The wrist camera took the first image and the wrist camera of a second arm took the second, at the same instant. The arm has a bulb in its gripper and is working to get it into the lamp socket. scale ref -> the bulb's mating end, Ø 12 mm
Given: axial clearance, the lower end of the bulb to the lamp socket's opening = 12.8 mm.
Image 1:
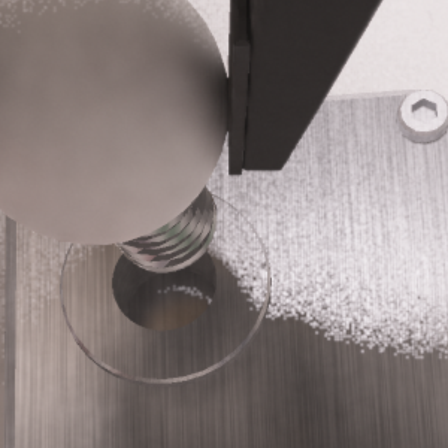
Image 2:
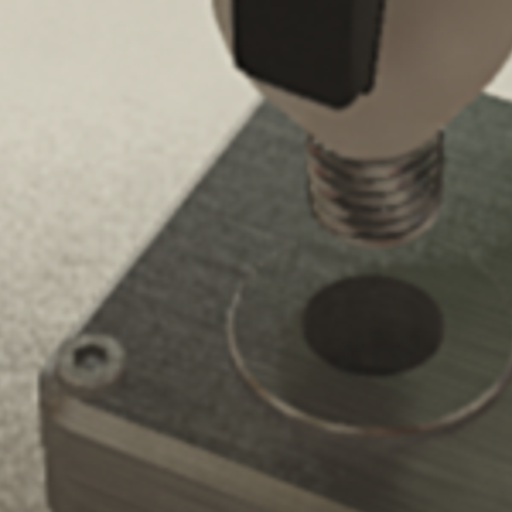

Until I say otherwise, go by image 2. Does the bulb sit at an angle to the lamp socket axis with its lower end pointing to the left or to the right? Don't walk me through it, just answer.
right
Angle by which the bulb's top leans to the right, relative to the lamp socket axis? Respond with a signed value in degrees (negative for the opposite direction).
-3
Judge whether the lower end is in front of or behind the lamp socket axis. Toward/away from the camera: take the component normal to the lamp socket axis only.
behind
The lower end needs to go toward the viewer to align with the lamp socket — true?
yes
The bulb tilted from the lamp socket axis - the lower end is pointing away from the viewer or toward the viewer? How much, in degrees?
away, 7 degrees
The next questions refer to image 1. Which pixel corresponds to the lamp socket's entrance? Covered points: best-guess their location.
[164, 280]
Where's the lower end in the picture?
[167, 225]
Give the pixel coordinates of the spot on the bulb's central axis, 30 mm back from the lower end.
[79, 86]
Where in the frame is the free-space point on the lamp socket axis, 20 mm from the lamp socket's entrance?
[139, 208]
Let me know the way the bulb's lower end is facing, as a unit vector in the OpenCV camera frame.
[0.20, 0.24, 0.95]
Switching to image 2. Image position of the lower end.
[375, 200]
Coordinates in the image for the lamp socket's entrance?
[372, 324]
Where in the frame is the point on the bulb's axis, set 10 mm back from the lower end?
[374, 121]
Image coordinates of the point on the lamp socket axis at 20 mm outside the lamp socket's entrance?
[381, 156]
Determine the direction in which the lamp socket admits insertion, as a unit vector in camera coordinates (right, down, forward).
[0.03, 0.73, 0.68]
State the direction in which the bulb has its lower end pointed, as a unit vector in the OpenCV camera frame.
[0.09, 0.64, 0.76]
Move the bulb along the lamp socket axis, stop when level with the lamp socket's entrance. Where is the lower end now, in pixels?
[370, 305]
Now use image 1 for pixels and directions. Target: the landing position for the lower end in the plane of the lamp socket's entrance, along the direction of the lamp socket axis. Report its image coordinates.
[181, 270]
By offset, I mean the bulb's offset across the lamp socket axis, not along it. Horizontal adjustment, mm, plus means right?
-2 mm
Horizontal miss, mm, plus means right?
2 mm
